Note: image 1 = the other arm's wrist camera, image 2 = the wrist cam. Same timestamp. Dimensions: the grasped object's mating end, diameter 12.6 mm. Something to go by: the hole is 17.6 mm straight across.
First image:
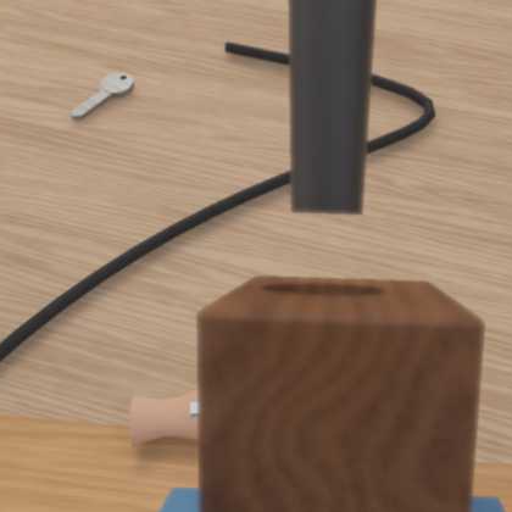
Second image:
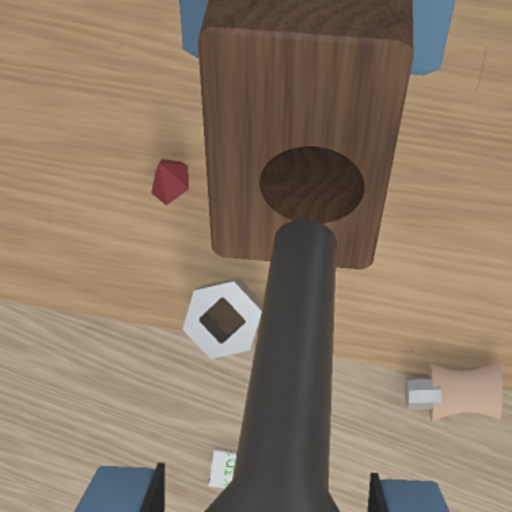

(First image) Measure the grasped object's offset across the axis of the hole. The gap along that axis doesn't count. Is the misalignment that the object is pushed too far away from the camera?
Yes
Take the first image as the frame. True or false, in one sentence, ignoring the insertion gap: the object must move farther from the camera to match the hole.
False, it must not move farther from the camera.
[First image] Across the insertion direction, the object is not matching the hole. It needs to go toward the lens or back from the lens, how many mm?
Toward the lens, 2 mm.
